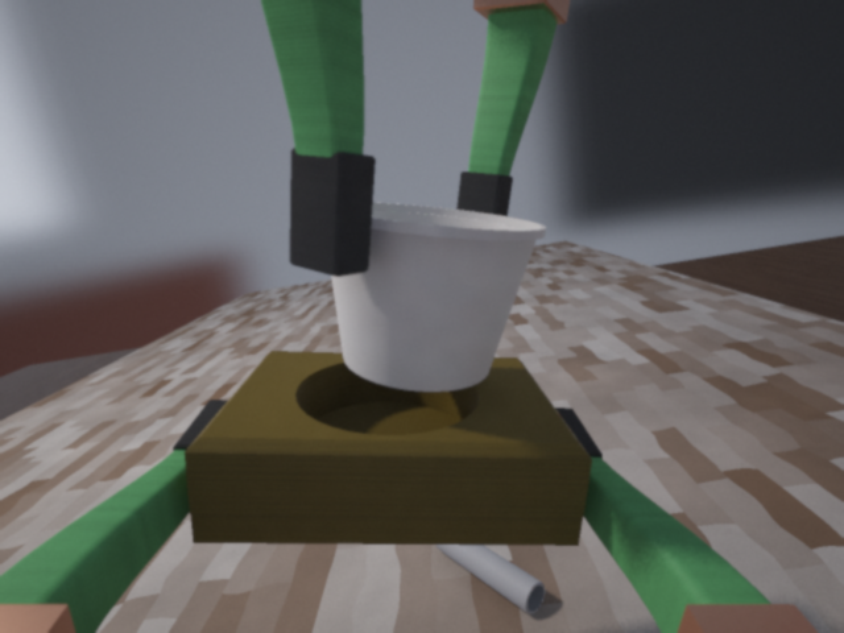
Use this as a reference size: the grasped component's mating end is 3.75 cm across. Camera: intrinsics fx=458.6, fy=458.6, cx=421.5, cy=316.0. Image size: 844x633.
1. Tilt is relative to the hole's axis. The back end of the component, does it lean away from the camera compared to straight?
No
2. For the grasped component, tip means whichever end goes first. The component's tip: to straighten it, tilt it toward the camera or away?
Toward, by 2.2°.
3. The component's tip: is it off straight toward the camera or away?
Away, by 2.2°.
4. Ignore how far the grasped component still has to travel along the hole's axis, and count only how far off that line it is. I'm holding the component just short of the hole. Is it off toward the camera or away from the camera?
It's off away from the camera.
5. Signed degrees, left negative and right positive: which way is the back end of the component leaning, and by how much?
+2.9°
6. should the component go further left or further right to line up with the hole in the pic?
further left
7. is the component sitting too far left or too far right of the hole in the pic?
too far right
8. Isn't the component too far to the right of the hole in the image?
Yes
